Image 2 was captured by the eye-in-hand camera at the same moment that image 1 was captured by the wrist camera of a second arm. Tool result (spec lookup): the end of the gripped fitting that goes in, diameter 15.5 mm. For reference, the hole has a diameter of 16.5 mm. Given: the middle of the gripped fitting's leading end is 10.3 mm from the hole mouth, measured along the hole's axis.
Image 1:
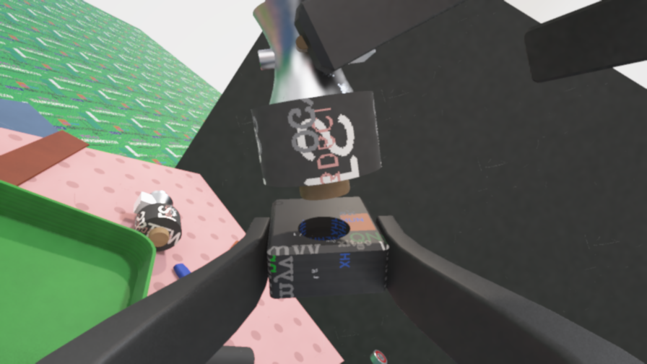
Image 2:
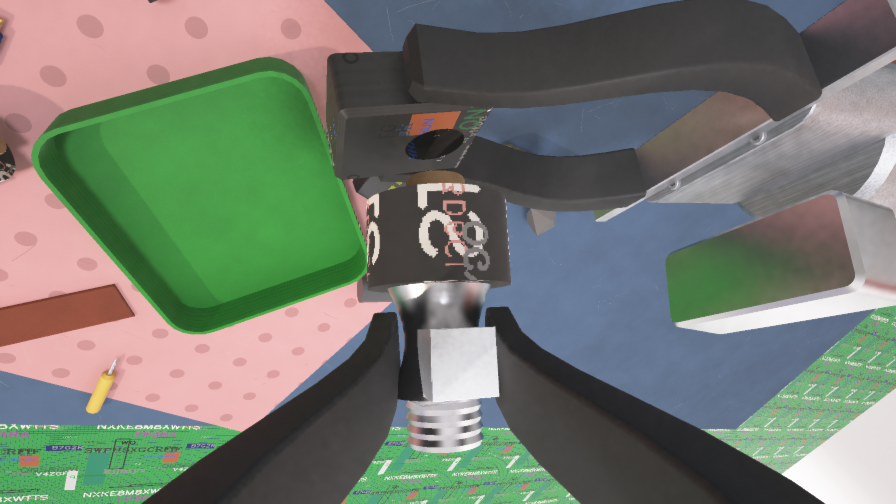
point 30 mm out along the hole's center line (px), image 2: [461, 249]
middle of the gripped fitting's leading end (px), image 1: [325, 193]
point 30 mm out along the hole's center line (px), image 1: [324, 132]
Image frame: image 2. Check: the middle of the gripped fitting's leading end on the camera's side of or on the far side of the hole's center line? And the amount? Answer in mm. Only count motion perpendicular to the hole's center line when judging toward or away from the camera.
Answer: camera's side, 1.5 mm
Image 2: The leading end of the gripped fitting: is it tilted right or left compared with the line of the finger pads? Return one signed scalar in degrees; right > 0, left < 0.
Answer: 0
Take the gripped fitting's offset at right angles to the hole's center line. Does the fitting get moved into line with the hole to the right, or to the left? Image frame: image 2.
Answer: right
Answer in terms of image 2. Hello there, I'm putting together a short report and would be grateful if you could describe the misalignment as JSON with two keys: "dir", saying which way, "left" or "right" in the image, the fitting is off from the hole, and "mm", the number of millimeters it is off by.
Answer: {"dir": "left", "mm": 2.2}
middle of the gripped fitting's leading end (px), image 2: [435, 179]
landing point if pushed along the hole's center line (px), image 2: [426, 144]
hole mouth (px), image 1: [324, 227]
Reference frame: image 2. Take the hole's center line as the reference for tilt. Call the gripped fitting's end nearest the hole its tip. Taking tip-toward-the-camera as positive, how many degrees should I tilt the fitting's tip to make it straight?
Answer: -4 degrees
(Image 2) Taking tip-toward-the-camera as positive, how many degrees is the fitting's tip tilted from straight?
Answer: 4 degrees
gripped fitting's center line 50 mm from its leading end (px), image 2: [442, 375]
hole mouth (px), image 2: [434, 145]
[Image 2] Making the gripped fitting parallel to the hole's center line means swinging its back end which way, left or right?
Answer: right
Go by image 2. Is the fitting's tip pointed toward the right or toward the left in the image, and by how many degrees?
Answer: Toward the right, 11°
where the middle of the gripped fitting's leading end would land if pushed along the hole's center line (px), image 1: [325, 223]
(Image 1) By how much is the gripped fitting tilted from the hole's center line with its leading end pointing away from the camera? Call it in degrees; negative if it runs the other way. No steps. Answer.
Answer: -9
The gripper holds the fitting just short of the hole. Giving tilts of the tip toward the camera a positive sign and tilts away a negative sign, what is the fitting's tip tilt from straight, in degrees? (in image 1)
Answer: +9°
